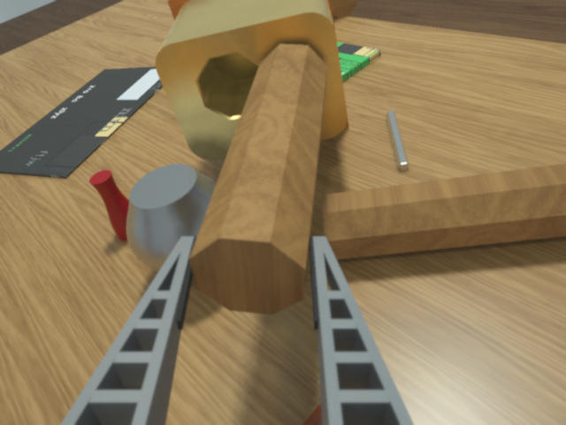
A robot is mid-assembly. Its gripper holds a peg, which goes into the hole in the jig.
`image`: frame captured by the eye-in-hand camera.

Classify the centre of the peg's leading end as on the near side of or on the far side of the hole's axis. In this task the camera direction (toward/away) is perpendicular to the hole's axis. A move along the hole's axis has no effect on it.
Near side

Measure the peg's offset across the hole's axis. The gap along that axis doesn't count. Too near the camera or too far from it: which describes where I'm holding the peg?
Too near the camera.

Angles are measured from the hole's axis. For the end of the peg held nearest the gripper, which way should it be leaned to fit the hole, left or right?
right

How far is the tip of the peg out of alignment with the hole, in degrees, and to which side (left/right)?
6.8 degrees, right

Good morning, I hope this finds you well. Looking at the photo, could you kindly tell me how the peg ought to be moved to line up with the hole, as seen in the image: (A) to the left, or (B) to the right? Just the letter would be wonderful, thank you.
A

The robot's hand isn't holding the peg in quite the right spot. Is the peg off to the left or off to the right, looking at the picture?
It's off to the right.

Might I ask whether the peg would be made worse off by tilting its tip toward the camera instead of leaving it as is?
Yes

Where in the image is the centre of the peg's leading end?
(293, 77)

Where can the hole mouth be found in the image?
(232, 87)

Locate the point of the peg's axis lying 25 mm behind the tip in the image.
(287, 101)

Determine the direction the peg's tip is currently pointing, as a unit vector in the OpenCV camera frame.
[0.12, -0.67, 0.73]

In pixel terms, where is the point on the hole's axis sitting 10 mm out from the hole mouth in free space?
(231, 96)

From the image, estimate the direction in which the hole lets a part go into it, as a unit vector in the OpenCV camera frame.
[0.00, -0.66, 0.75]

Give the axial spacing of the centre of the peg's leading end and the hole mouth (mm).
3.3

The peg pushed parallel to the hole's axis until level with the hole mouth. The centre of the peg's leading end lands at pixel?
(293, 74)

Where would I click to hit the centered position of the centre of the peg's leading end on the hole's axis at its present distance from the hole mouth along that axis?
(232, 90)

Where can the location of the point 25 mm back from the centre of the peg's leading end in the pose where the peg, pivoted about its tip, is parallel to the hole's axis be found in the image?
(294, 100)
